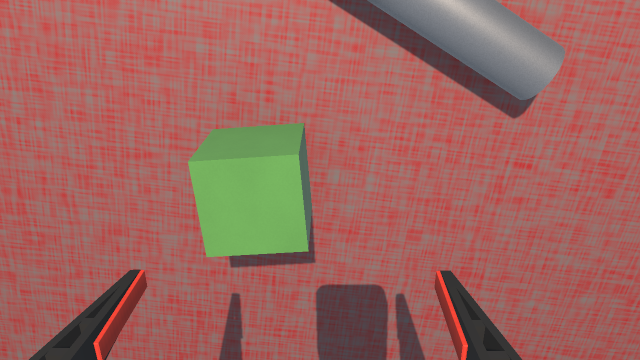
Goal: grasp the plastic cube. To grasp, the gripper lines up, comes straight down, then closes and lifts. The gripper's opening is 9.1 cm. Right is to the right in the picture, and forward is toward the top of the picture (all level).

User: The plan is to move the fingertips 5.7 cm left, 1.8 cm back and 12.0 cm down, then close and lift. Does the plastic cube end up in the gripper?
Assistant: No.
